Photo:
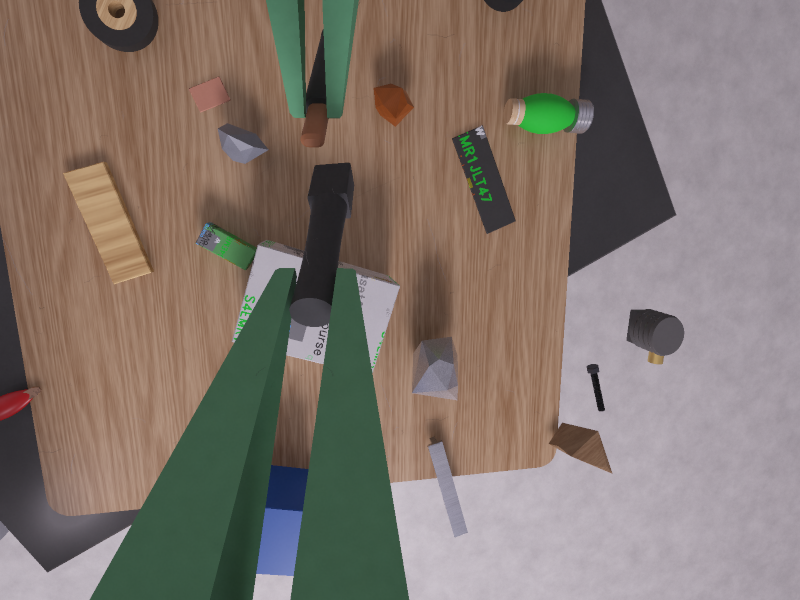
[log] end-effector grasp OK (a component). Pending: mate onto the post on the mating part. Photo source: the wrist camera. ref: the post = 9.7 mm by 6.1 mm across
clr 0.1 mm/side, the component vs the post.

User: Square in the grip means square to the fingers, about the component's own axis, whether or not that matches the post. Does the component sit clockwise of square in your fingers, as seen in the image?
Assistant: No
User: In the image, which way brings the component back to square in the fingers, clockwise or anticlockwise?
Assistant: clockwise
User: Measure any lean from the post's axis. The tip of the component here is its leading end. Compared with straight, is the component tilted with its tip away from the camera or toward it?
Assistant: It's tilted with its tip away from the camera.
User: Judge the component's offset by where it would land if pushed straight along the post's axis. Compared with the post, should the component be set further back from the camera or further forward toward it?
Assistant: Further forward
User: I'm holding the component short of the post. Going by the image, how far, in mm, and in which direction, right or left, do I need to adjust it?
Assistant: 11.3 mm, left
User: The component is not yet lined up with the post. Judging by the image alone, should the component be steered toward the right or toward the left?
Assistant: Toward the left
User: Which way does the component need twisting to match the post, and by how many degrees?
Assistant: Clockwise, 6.0°
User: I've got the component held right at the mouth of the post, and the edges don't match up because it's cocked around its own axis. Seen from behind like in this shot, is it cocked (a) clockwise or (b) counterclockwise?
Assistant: b
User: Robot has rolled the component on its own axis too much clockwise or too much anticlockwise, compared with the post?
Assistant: anticlockwise
